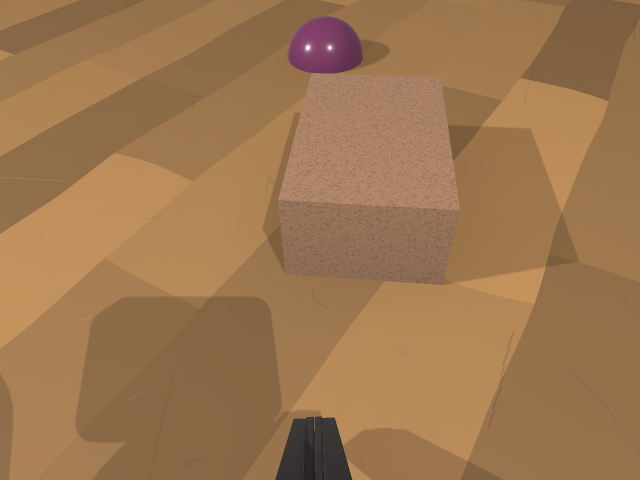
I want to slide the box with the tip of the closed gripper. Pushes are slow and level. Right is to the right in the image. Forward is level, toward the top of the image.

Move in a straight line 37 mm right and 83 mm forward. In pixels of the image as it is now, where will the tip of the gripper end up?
[411, 219]

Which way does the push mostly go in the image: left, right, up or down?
up

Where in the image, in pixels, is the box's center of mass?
[369, 167]

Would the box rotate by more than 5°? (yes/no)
yes

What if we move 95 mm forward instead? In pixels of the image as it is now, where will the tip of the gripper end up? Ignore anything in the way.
[316, 200]

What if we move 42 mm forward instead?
[315, 305]
